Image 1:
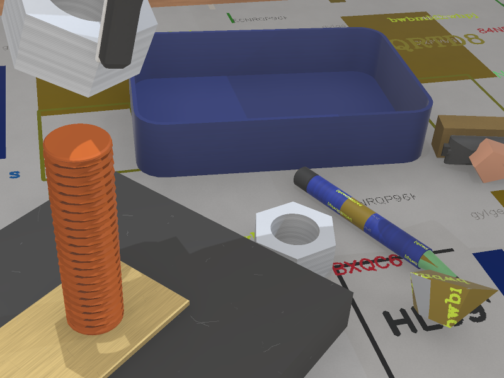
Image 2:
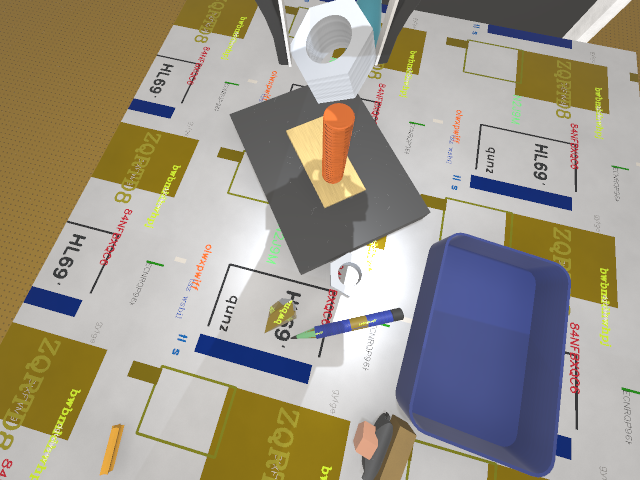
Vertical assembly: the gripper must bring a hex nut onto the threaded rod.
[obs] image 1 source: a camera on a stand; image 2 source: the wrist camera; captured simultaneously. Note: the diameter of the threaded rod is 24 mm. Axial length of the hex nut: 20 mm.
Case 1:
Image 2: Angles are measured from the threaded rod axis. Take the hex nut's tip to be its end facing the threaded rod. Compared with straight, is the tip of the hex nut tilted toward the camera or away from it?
The tip is tilted 14° away from the camera.
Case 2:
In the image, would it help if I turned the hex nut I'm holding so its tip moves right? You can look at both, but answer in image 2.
No
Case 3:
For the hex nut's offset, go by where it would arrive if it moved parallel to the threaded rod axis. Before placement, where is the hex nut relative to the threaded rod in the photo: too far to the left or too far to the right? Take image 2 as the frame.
It's too far to the left.
